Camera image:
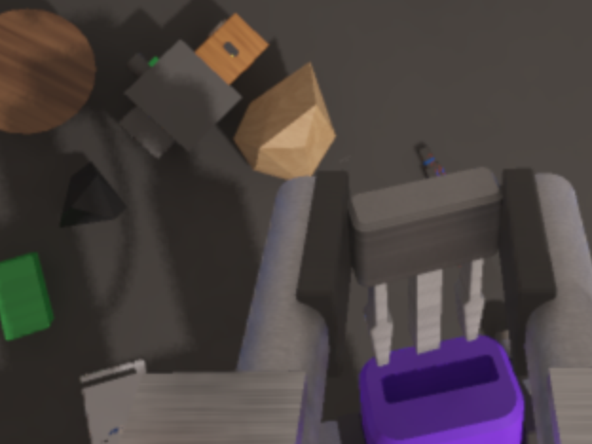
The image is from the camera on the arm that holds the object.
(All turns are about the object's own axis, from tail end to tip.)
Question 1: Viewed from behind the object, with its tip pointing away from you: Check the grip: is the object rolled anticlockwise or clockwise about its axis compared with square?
anticlockwise

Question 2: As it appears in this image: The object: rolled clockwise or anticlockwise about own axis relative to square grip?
anticlockwise

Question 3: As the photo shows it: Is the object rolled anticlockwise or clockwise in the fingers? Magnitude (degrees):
anticlockwise, 18°

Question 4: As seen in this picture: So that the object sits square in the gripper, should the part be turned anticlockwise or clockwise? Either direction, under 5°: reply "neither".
clockwise
